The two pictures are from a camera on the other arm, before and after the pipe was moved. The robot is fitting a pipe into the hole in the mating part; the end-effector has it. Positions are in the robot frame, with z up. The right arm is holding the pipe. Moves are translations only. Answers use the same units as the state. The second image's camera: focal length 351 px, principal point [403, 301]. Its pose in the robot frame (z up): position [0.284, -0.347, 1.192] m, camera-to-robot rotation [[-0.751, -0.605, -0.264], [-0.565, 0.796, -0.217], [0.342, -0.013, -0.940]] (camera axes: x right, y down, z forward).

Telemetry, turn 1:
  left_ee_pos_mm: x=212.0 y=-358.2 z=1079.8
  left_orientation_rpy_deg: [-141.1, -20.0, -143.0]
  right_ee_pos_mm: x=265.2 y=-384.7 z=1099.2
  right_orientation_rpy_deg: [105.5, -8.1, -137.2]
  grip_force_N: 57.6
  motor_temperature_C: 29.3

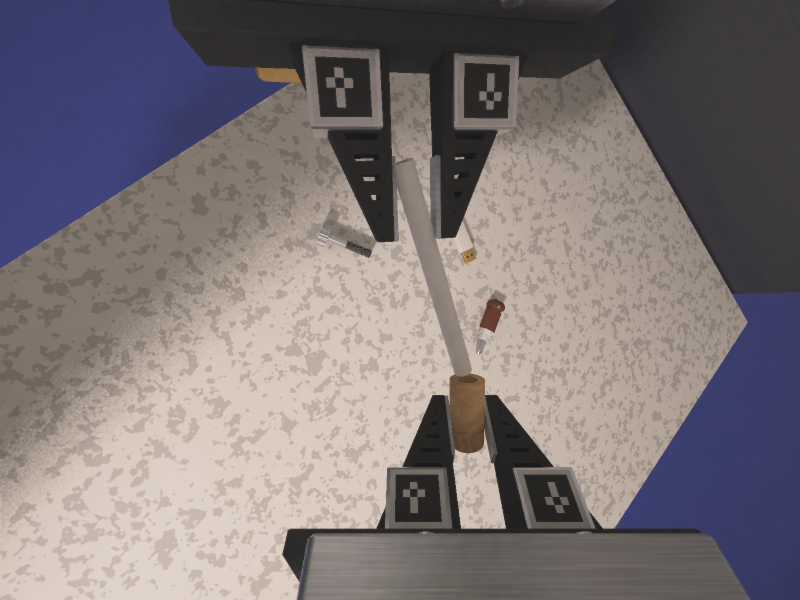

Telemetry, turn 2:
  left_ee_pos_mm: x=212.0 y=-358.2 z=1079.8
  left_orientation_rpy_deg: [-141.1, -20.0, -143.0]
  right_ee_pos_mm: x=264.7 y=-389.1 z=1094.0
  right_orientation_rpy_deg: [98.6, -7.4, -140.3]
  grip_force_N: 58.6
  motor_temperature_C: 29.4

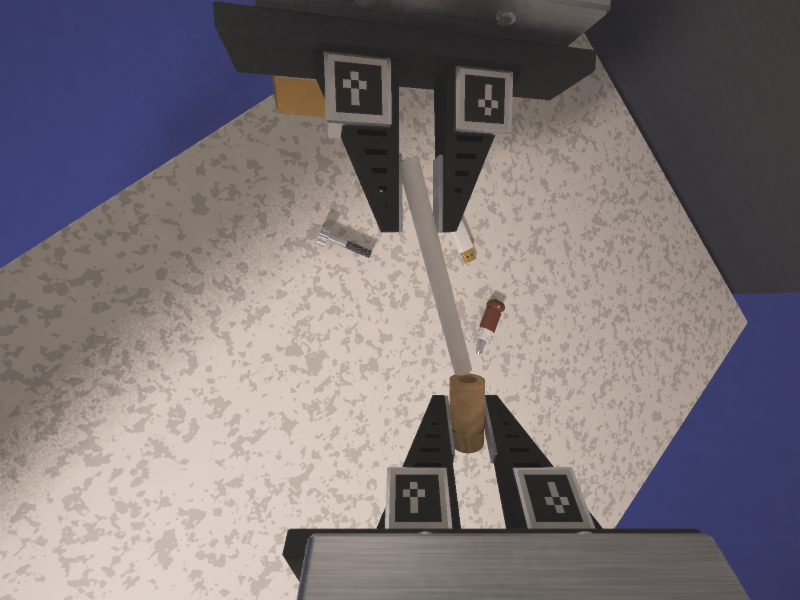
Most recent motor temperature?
29.4 C
